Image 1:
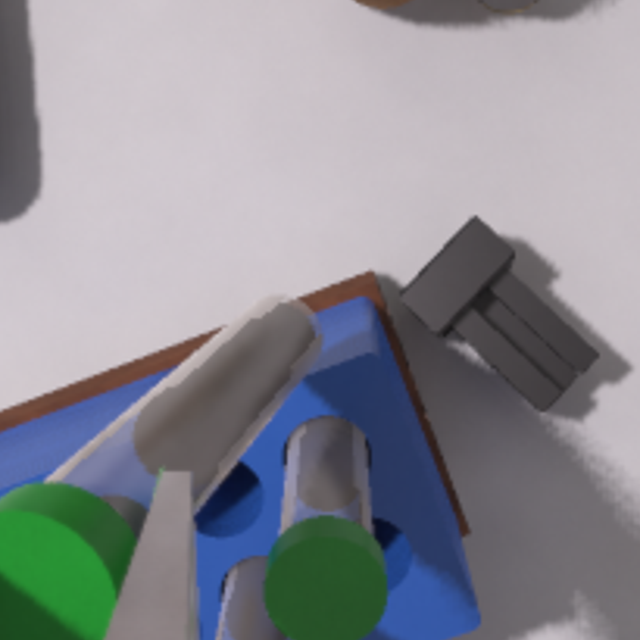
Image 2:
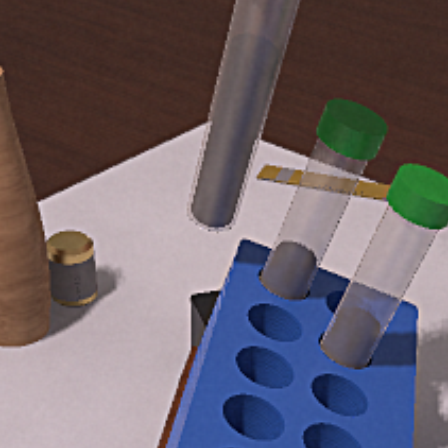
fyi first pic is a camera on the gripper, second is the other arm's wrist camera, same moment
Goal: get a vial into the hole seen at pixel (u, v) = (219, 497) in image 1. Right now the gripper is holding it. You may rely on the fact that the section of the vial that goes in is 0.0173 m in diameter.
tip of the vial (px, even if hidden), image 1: (281, 335)
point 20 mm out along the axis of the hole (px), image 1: (211, 533)
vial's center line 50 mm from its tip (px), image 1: (209, 411)
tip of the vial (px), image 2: (211, 216)
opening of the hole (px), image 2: (275, 322)
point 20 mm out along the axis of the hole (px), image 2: (296, 274)
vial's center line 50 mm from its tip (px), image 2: (243, 92)
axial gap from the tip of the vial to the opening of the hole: 12.6 mm
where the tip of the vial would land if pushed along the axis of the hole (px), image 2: (200, 245)
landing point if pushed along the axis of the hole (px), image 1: (284, 321)

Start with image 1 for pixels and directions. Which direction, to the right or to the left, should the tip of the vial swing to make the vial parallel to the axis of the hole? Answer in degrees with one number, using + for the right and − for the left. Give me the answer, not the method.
-11

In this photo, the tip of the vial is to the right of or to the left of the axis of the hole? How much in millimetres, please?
right, 6.0 mm

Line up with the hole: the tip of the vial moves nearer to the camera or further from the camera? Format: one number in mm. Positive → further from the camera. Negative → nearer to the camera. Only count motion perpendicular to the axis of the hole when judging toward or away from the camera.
41.9

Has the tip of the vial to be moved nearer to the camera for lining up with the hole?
no
